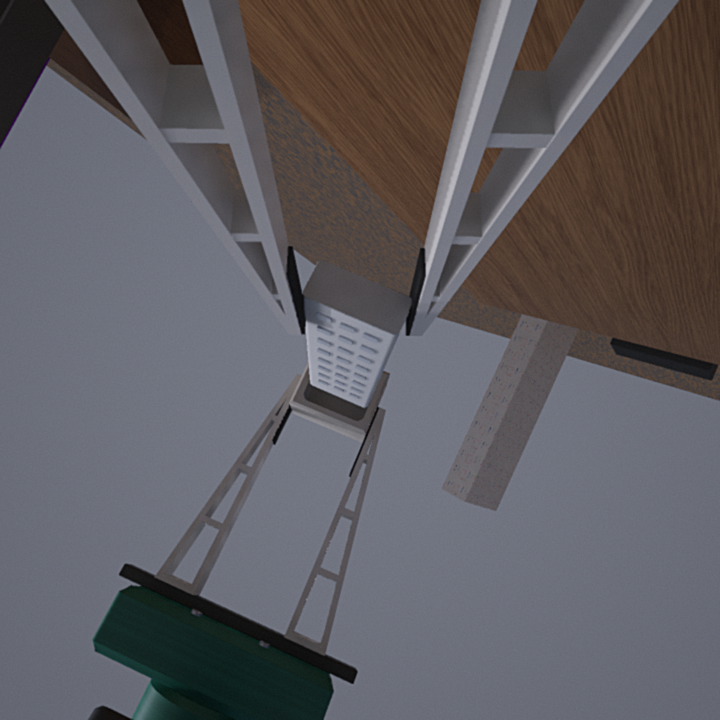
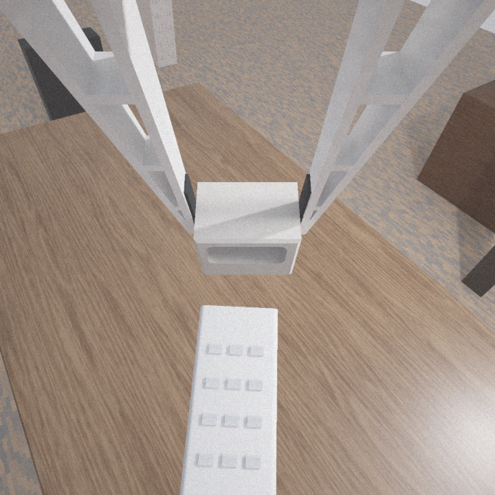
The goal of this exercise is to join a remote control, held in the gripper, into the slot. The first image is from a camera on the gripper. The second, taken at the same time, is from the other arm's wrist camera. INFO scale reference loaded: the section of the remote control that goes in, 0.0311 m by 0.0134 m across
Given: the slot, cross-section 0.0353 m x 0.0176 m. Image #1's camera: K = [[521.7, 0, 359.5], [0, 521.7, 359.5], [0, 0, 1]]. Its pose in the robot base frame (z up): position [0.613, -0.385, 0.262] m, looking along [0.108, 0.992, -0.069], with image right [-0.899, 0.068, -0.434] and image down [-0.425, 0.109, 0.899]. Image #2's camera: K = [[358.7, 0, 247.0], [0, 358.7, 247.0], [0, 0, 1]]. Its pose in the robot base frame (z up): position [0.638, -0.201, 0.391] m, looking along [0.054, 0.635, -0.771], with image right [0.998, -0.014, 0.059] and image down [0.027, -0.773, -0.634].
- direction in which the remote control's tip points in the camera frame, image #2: [0.05, -0.89, 0.46]
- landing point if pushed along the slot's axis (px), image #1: (343, 396)
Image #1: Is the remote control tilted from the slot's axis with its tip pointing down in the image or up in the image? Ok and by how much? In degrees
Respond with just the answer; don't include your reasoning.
up, 1.8°
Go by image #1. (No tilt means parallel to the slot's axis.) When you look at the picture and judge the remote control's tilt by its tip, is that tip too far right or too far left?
The tip is too far left.
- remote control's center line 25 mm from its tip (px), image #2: (235, 374)
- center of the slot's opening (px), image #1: (337, 395)
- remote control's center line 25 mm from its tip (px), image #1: (345, 371)
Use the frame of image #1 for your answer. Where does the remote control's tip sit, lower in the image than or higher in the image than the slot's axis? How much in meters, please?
lower, 0.0003 m
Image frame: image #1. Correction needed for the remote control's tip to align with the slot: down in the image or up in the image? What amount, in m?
up, 0.0003 m
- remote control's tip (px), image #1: (343, 384)
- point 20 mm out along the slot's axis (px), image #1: (337, 386)
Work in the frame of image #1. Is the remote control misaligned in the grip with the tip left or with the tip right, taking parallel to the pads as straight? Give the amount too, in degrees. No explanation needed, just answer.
left, 3.4°
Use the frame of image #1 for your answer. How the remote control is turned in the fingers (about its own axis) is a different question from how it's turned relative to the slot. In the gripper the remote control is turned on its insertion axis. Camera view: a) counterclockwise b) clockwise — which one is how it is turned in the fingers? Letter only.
b
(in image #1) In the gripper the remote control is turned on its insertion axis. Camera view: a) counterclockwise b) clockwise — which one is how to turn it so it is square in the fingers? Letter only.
a
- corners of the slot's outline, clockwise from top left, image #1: (314, 369), (373, 393), (361, 423), (301, 398)
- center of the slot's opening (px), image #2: (246, 255)
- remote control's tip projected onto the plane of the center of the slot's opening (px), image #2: (239, 256)
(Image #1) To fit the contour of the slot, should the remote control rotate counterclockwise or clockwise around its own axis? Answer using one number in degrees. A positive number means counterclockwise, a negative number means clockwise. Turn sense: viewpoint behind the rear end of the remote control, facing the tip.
0.5
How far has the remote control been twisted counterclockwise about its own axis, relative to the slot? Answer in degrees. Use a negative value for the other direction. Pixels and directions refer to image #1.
-0.5
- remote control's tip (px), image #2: (239, 311)
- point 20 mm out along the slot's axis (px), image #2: (246, 298)
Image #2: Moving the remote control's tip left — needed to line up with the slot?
no
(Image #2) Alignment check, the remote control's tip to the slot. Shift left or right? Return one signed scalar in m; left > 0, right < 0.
-0.0029
